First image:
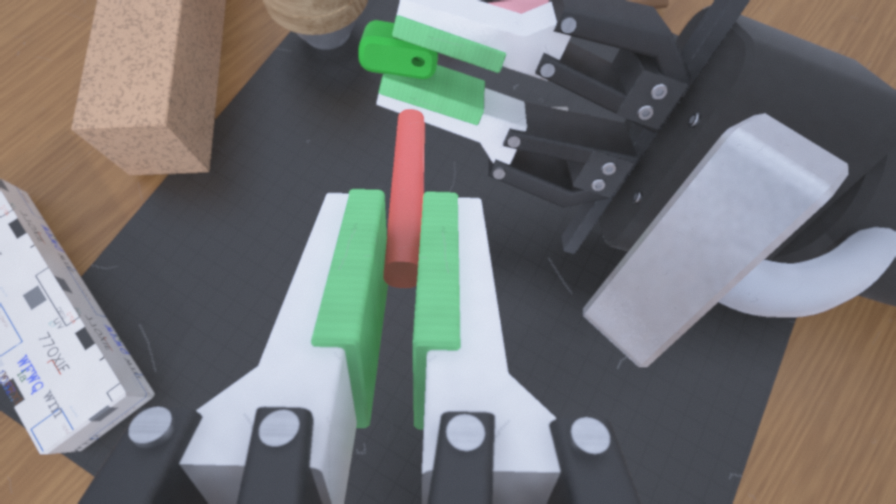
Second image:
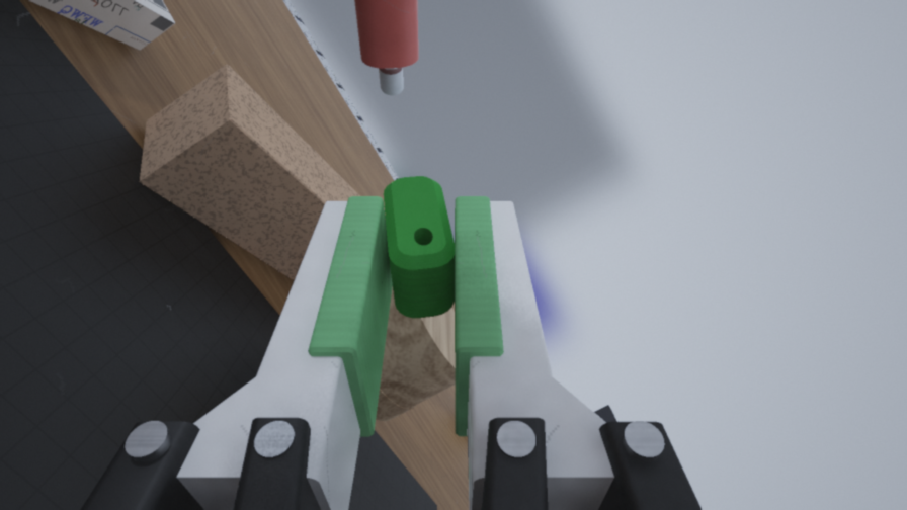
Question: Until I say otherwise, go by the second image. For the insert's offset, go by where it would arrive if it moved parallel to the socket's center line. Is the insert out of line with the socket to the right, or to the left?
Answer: left

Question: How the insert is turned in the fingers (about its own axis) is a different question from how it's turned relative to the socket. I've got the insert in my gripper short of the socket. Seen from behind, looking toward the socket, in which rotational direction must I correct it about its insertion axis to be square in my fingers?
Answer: Counter-clockwise

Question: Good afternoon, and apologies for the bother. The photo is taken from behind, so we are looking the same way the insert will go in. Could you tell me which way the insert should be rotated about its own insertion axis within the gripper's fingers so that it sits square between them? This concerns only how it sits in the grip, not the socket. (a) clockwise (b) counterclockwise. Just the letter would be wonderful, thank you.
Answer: b

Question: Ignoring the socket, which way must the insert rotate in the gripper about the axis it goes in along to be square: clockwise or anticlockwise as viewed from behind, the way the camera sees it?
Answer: anticlockwise
